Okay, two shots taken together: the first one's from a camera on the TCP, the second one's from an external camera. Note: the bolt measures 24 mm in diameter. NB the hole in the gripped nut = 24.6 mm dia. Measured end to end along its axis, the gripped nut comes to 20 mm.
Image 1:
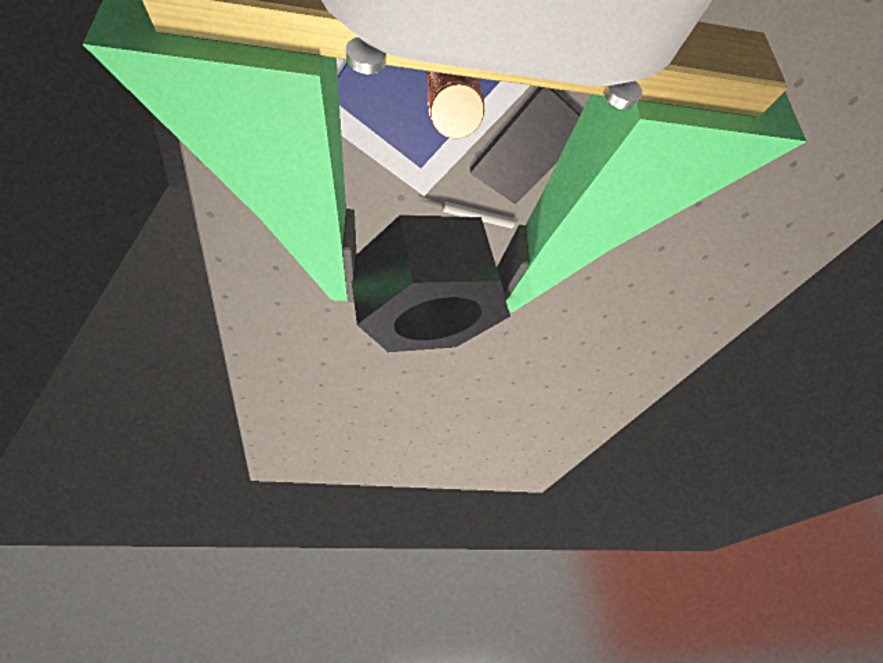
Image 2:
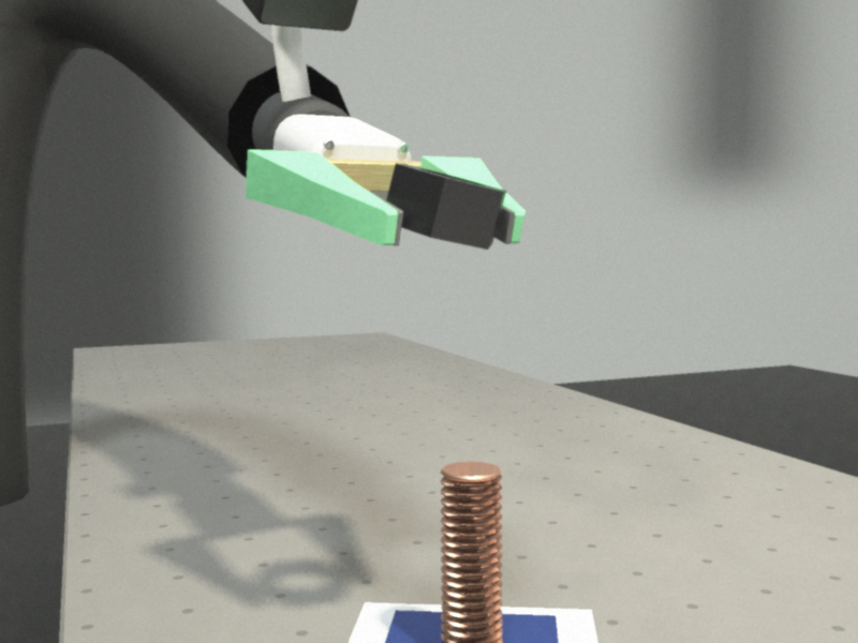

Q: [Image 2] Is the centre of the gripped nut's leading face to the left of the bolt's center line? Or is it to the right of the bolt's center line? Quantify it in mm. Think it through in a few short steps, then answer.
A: Leading end at (438, 233), bolt at (471, 468)
Gap along the axis ≈ 89.1 mm
Pushed straight on, it lands at (440, 477)
Its miss has a component of 30.7 px to the left
Scale that way ≈ 2.68 px/mm
Offset = 30.7 / 2.68 = 11.5 mm
Answer: 11.5 mm left

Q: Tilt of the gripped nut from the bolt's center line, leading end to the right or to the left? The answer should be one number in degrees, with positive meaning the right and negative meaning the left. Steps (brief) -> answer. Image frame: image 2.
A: Leading end at (438, 233)
20 mm back along its center line: (452, 178)
If it were straight, that would be at (437, 176)
The difference has a component of 14.7 px to the right
At about 2.83 px/mm, that's 14.7 / 2.83 = 5.2 mm
Its rear end leans asin(5.2 / 20) = 15° that way, so its leading end points to the left
Answer: -15

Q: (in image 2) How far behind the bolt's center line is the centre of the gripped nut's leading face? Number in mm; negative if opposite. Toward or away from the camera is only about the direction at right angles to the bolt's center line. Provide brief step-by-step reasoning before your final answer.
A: Image 2: leading end at (438, 233), bolt at (471, 468)
Image 1: leading end at (425, 259), bolt at (457, 112)
Let g be the gap along the axis, d the offset away from image 2's camera, and s the offset to the right in image 2
s ≈ -11.5 mm
In image 2 it looks 83.0 mm out along the axis: 0.97 g + 0.26 d = 83.0
In image 1 it looks -16.1 mm across the axis (right is positive): 0.75 d + 0.66 s = -16.1
Solving: g = 88.6 mm, d = -11.3 mm
Answer: -11.3

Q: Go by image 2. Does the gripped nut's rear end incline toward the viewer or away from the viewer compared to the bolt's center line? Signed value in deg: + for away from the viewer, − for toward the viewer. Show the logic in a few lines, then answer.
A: If it were straight, the gripped nut would be seen about 90° from end-on
It's seen about 84° from end-on
Its rear end leans 90 - 84 = 6° toward the viewer, so its leading end points away from the viewer
Answer: -6

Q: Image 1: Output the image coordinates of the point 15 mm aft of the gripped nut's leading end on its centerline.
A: (434, 303)

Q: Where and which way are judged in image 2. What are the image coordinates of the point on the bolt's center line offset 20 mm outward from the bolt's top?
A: (470, 417)

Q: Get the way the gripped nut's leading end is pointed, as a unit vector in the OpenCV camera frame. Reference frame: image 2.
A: [-0.25, 0.95, 0.20]

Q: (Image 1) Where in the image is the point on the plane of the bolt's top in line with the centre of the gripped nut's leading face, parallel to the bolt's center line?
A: (419, 118)

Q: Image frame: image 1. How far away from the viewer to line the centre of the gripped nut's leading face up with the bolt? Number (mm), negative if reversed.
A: -0.5
